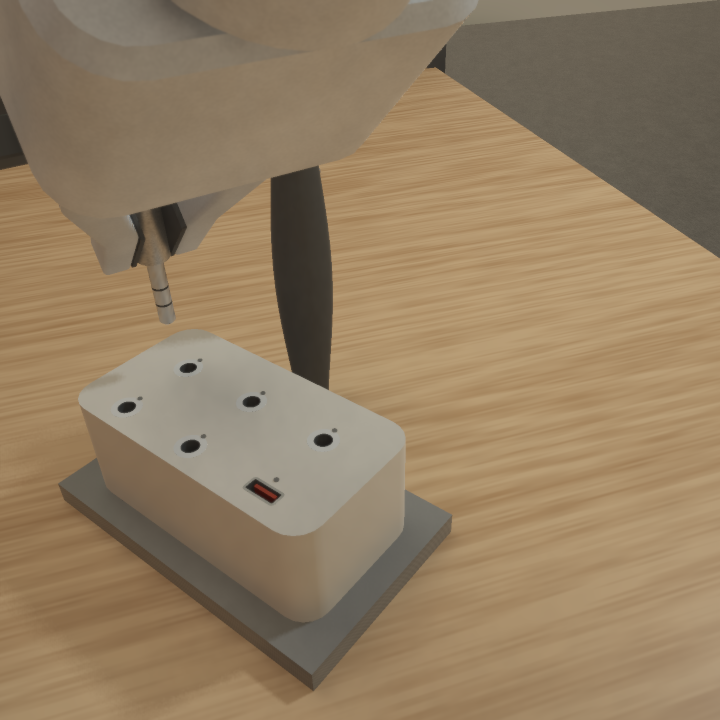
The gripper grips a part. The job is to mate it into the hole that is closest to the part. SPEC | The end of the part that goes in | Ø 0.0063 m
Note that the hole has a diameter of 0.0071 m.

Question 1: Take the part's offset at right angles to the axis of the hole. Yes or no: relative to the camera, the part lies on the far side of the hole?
Yes
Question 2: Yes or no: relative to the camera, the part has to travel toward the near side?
Yes
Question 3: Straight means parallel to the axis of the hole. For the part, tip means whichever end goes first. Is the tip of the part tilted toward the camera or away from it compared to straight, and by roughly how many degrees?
Away from the camera, 4°
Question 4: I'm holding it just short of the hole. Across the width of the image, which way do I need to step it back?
To the right.
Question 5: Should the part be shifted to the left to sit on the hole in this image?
No
